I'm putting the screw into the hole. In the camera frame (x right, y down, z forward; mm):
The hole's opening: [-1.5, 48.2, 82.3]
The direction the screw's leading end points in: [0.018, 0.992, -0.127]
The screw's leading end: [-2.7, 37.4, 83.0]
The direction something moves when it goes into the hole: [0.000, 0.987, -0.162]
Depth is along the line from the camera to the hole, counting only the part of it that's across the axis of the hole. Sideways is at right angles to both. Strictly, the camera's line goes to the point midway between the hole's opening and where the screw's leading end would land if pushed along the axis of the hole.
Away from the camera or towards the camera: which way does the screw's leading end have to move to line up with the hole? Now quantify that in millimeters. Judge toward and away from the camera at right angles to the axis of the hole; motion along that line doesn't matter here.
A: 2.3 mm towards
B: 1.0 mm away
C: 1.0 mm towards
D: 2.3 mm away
B

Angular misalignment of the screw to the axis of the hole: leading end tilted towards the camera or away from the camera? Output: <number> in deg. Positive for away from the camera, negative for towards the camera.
2

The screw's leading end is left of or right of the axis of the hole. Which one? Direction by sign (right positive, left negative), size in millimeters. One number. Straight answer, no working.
-1.2

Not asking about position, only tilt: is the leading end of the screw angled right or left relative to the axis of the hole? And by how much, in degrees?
right, 1°
